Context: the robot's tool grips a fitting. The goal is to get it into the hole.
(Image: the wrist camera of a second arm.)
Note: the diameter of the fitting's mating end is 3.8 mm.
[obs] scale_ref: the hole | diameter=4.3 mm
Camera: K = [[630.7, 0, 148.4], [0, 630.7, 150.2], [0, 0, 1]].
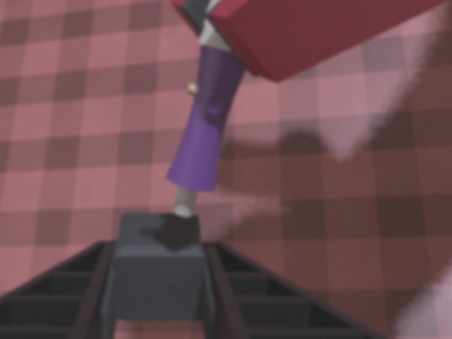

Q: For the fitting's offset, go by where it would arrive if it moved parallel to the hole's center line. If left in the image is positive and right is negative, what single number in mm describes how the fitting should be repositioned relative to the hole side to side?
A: +6.3 mm

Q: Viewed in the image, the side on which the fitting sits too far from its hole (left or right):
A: Right

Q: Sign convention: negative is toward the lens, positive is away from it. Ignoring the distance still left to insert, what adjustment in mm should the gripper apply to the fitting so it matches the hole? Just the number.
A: 10.8

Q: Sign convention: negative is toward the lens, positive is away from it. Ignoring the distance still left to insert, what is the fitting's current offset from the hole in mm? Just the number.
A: -10.8

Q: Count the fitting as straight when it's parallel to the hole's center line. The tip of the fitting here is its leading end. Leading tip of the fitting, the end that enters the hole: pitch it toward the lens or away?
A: Away

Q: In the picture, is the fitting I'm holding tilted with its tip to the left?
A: Yes
